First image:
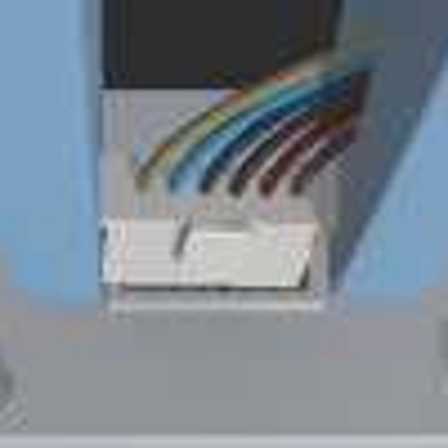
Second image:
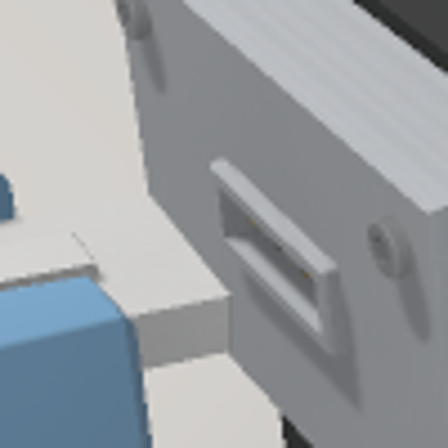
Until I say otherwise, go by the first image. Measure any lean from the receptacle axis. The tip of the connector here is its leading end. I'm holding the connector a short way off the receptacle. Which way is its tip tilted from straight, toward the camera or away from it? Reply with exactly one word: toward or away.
away
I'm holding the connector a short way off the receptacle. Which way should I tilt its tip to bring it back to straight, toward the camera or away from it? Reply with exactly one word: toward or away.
toward
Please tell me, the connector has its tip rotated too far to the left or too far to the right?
Too far to the left.
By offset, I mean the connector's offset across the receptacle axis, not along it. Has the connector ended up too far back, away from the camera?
No
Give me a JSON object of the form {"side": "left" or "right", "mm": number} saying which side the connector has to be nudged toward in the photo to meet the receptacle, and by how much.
{"side": "right", "mm": 1.6}
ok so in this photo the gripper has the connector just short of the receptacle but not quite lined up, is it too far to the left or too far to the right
too far to the left
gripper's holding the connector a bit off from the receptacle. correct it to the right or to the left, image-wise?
to the right
